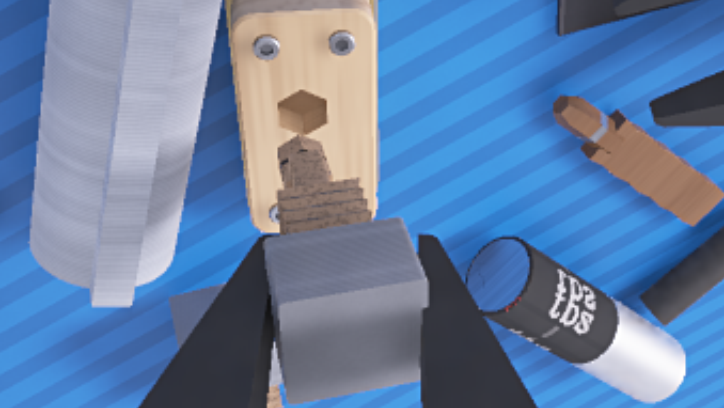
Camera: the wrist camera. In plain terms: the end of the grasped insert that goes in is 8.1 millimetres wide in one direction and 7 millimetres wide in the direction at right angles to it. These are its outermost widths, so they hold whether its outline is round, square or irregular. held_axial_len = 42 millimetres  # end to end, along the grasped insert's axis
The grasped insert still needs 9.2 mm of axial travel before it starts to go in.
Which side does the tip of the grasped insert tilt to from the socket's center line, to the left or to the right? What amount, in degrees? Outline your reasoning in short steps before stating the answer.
Tip at (299, 154)
30 mm back along its center line: (336, 280)
If it were straight, that would be at (310, 283)
The difference has a component of 26.8 px to the right
At about 7.34 px/mm, that's 26.8 / 7.34 = 3.7 mm
Its rear end leans asin(3.7 / 30) = 7° that way, so its tip points to the left
Answer: 7 degrees left
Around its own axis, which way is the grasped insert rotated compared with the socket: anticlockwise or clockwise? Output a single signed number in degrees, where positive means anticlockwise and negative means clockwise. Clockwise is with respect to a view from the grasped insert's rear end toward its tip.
0
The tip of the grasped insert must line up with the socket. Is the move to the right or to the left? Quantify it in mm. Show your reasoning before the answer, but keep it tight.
Tip at (299, 154), socket at (302, 113)
Gap along the axis ≈ 9.2 mm
Pushed straight in, it lands at (296, 122)
Its miss has a component of 6.7 px to the left
Scale that way ≈ 5.98 px/mm
Offset = 6.7 / 5.98 = 1.1 mm
Answer: 1.1 mm right
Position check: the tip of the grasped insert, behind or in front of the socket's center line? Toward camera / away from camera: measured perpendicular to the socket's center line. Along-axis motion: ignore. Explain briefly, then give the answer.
Tip at (299, 154), socket at (302, 113)
Gap along the axis ≈ 9.2 mm
Pushed straight in, it lands at (296, 122)
Its miss has a component of 8.5 px away from the viewer
Scale that way ≈ 4.97 px/mm
Offset = 8.5 / 4.97 = 1.7 mm
Answer: behind
